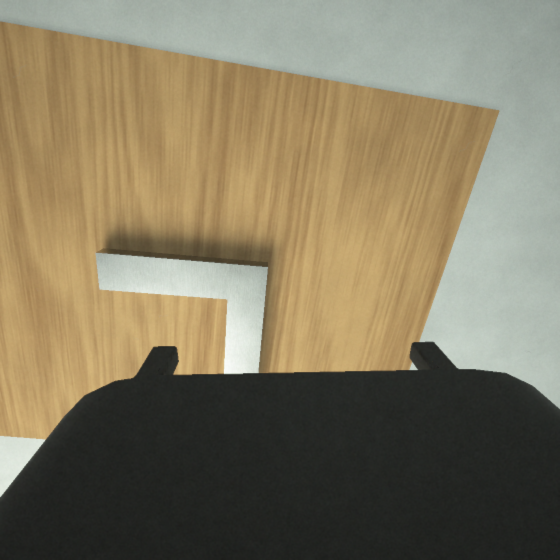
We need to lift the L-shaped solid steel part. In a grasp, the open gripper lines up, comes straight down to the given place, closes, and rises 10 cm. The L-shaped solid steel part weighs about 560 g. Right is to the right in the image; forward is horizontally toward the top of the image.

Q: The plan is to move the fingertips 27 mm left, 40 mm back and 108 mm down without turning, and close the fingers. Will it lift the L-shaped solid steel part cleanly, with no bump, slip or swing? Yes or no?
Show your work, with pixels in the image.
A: Open fingertips: (186, 317) and (310, 315)
Their height above the table: 4 mm
Way in: clear.
The fingers overlap it by 7 mm from their tips.
Width at the pads: 27 mm
Once gripped, the pads press on it about 5° from head-on.
Weight: about 560 g
Center of mass: (215, 321), 24 mm horizontally from the middle of where it's gripped
The pads can hold that.
Answer: Yes
